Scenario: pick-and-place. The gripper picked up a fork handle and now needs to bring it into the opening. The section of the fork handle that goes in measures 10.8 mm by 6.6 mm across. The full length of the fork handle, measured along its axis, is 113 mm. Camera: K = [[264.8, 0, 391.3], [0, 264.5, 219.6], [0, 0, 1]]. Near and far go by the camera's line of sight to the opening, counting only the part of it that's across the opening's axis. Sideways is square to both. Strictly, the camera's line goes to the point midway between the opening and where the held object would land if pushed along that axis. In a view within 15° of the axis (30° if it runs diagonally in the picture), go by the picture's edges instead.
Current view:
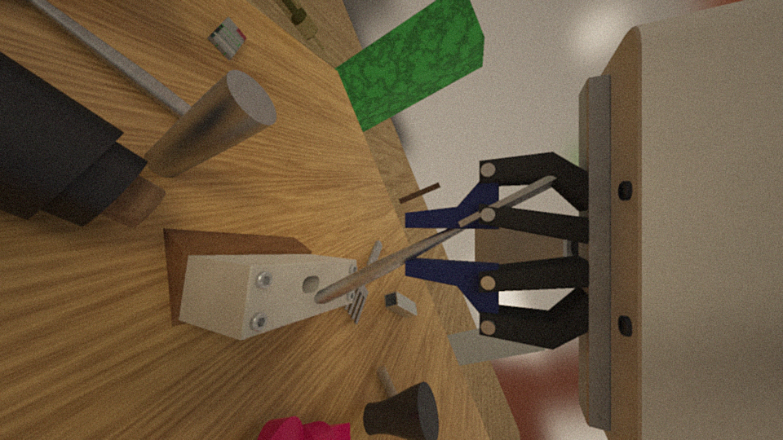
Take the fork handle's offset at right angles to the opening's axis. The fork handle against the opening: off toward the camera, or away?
away
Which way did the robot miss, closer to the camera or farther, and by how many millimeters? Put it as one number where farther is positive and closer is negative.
+3.6 mm
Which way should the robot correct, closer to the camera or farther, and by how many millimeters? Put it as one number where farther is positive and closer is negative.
-3.6 mm
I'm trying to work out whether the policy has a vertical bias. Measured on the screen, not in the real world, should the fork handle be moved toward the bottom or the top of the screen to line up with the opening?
Top
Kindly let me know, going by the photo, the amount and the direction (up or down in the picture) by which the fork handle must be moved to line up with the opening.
Up, 6.0 mm
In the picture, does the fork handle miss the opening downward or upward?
It misses downward in the picture.
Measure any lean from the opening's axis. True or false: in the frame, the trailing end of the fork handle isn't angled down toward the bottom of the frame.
True
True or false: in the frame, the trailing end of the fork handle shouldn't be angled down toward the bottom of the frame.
False
